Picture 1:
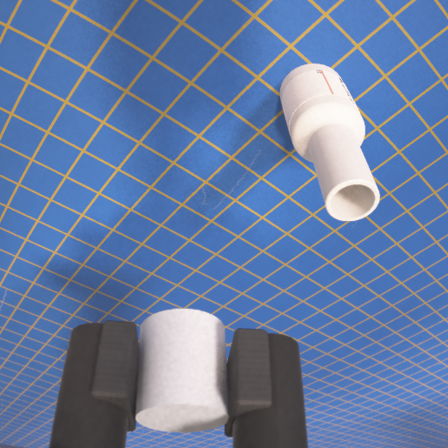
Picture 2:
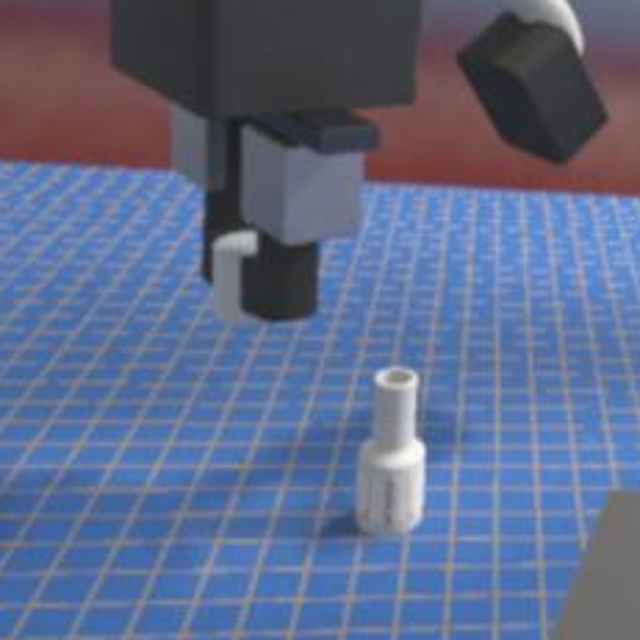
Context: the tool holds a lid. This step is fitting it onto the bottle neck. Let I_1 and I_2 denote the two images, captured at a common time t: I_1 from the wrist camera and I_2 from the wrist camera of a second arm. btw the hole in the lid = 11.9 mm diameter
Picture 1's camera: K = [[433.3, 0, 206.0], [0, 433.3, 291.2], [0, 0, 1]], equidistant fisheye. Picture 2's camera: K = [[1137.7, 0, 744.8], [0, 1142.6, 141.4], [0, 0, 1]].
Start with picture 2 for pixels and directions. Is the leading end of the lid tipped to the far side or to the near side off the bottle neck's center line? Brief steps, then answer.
Leading end at (249, 311)
10 mm back along its center line: (250, 276)
If it were straight, that would be at (250, 275)
The difference has a component of 0.5 px to the near side
At about 1.58 px/mm, that's 0.5 / 1.58 = 0.3 mm
Its rear end leans asin(0.3 / 10) = 2° that way, so its leading end points to the far side
Answer: far side
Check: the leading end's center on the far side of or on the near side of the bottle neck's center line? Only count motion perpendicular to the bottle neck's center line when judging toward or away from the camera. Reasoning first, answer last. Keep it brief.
Picture 2: leading end at (249, 311), bottle neck at (396, 377)
Picture 1: leading end at (182, 330), bottle neck at (353, 201)
Let g be the gap along the axis, d the offset away from picture 2's camera, and s the offset to the right in picture 2
s ≈ -36.3 mm
In picture 2 it looks 17.0 mm out along the axis: 0.88 g + 0.47 d + 0.03 s = 17.0
In picture 1 it looks 13.2 mm out along the axis: 0.71 g - 0.61 d - 0.36 s = 13.2
Solving: g = 12.7 mm, d = 14.6 mm
Answer: far side
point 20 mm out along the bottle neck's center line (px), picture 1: (380, 291)
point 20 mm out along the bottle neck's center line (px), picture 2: (399, 307)
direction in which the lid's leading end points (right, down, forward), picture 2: [-0.13, 0.95, 0.29]
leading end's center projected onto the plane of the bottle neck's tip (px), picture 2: (249, 356)
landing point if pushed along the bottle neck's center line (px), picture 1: (184, 279)
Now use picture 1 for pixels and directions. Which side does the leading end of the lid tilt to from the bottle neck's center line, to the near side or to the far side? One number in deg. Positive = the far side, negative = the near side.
-1
